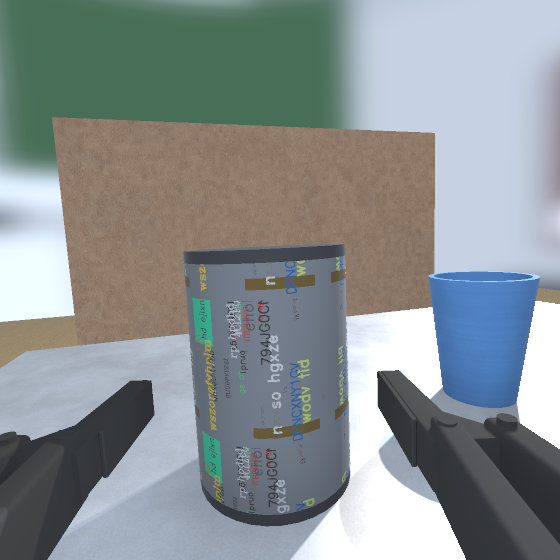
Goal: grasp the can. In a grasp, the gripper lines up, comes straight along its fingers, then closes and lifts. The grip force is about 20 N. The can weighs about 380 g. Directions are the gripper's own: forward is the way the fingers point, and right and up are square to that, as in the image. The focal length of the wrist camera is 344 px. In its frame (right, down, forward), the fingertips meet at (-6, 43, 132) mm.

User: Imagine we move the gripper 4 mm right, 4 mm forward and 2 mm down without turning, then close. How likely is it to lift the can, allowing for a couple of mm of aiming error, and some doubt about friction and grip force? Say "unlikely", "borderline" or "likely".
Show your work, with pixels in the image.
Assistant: Open fingertips: (167, 396) and (384, 388)
Their height above the table: 53 mm
Way in: clear.
The fingers overlap it by 5 mm from their tips.
They only catch its edge, so the first finger pushes it aside.
Answer: unlikely

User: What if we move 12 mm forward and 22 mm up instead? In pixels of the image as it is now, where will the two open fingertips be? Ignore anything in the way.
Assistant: (160, 332) and (368, 323)

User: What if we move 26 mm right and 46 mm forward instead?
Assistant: (237, 355) and (404, 348)
